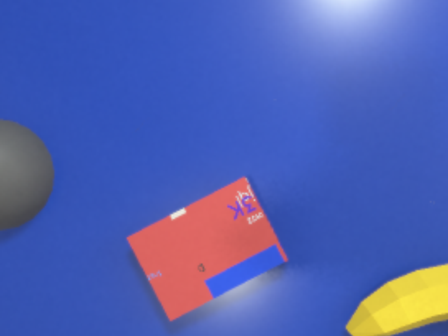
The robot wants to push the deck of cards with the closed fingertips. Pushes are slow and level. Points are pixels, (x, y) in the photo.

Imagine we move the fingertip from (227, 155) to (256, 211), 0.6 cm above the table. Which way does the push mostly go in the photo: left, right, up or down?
down

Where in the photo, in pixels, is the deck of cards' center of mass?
(209, 247)

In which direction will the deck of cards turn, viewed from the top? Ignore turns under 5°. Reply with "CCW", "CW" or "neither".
CW
